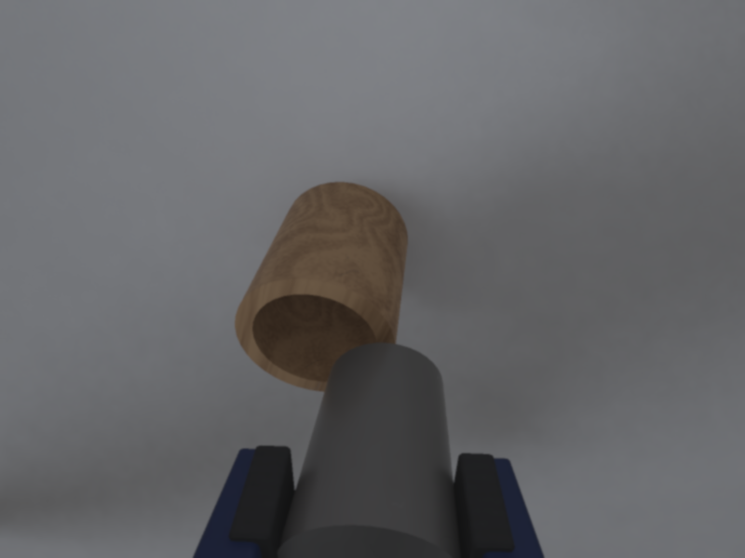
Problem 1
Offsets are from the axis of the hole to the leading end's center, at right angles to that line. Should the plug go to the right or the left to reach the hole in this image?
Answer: The left

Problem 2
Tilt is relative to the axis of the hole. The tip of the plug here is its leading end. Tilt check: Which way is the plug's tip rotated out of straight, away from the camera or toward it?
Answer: The tip is rotated 5° away from the camera.

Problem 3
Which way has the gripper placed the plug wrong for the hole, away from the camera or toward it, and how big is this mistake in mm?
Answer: Away from the camera, 7 mm.

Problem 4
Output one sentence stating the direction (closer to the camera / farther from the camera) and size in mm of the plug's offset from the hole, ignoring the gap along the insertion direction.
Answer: The plug is 7 mm farther from the camera.
